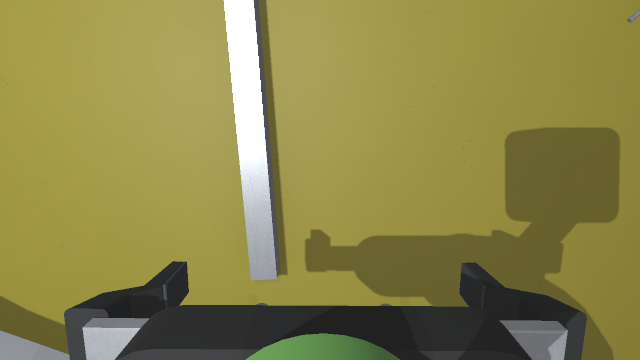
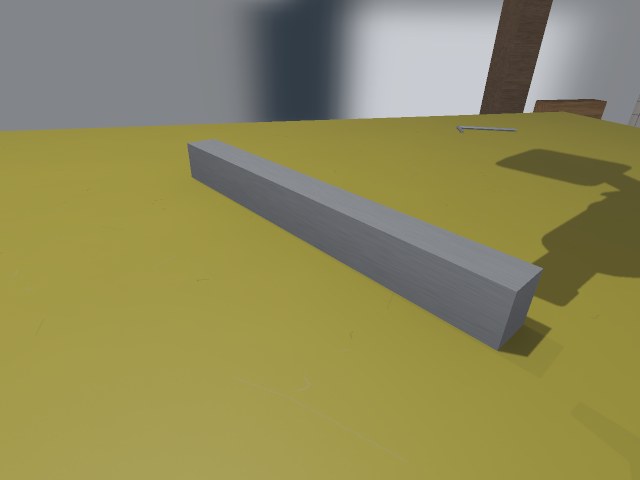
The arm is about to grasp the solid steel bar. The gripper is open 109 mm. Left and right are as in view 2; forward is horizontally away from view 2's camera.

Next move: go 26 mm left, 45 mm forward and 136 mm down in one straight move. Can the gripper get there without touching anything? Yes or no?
Yes
